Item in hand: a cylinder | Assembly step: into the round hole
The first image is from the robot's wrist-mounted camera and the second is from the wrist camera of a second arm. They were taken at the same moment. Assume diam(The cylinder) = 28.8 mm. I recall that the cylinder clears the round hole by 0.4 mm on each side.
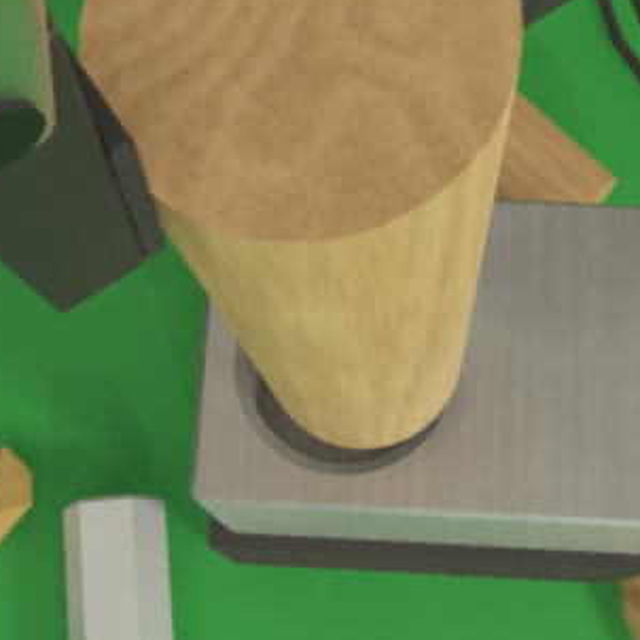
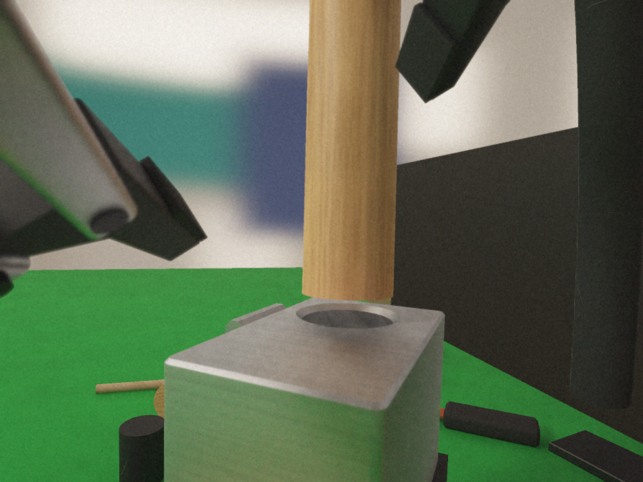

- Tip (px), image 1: (363, 350)
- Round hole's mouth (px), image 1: (343, 365)
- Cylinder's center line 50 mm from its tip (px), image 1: (344, 256)
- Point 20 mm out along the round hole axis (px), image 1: (342, 334)
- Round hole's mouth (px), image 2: (347, 314)
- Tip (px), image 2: (347, 293)
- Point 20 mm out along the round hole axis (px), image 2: (349, 253)
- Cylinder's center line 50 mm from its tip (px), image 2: (351, 136)
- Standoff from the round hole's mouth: 7.4 mm
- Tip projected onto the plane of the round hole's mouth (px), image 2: (346, 316)
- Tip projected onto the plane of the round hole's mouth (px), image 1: (362, 361)
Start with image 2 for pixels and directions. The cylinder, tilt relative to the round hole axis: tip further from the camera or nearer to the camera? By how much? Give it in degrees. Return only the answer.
Nearer, 3°
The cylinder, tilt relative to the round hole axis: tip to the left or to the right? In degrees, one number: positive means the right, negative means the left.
0
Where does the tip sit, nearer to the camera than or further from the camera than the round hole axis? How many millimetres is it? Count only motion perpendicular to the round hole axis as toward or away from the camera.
Nearer, 3.0 mm
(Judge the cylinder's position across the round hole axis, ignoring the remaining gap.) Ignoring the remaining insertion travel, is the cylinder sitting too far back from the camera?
No.
